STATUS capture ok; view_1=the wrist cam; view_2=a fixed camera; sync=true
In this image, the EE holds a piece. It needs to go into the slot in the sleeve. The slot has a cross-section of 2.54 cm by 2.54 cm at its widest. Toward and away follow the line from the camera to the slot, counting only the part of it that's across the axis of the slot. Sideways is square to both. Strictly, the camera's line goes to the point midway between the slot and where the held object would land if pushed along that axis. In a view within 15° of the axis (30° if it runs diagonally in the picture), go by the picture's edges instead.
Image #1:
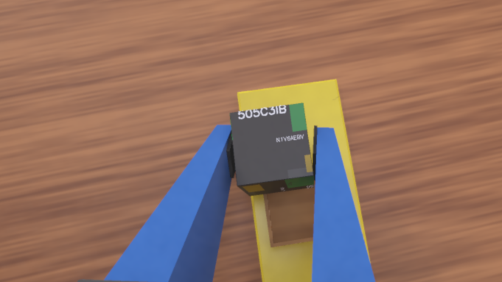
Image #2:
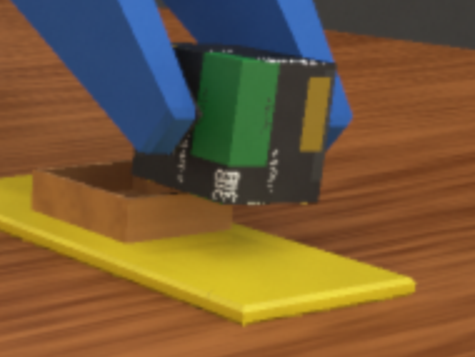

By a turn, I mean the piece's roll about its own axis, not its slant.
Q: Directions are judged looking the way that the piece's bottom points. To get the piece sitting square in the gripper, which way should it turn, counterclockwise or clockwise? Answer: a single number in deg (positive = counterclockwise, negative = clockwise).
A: -9.7
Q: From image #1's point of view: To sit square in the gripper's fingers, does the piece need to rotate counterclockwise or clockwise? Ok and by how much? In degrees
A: Clockwise, 9.7 degrees
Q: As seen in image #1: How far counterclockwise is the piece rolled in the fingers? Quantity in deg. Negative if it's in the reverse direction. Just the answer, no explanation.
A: 9.7
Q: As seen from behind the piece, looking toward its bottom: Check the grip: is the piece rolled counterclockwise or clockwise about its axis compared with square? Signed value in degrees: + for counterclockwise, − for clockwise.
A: 9.7
